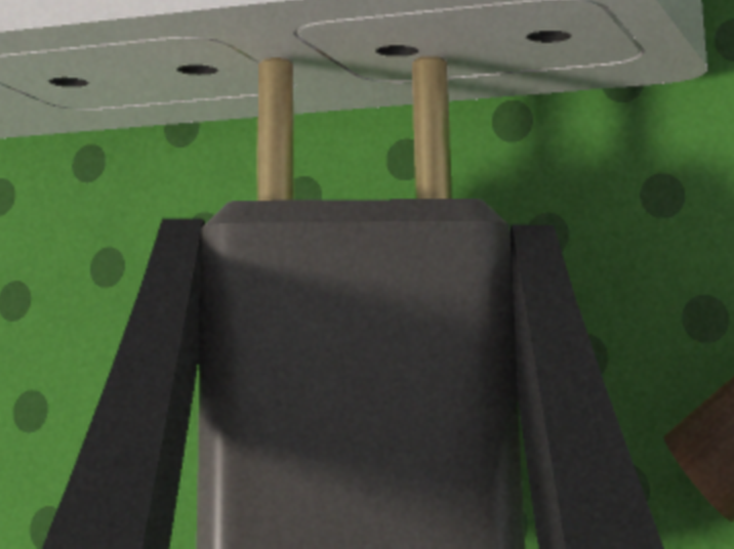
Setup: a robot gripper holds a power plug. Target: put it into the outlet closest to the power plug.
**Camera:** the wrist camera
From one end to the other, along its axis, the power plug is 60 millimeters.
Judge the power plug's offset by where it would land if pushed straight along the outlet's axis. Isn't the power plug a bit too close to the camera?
No

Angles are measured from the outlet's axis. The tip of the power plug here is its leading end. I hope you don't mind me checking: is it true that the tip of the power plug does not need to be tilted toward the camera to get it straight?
Yes

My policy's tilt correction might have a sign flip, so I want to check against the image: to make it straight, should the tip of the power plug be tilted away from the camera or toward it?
The tip should be tilted away from the camera.

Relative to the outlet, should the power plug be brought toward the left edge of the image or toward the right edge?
It should be brought toward the right edge.
